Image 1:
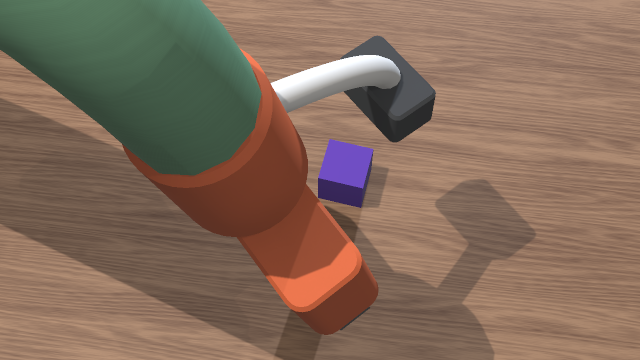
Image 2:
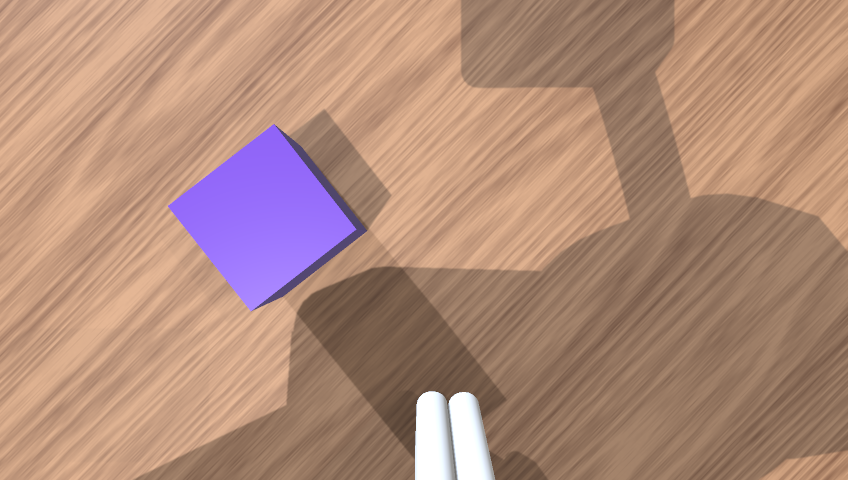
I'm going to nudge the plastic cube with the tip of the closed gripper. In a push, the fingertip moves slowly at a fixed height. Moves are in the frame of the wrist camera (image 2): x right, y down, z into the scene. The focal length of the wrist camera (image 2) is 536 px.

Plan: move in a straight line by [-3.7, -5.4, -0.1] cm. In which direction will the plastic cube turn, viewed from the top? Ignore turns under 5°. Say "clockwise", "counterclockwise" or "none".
counterclockwise
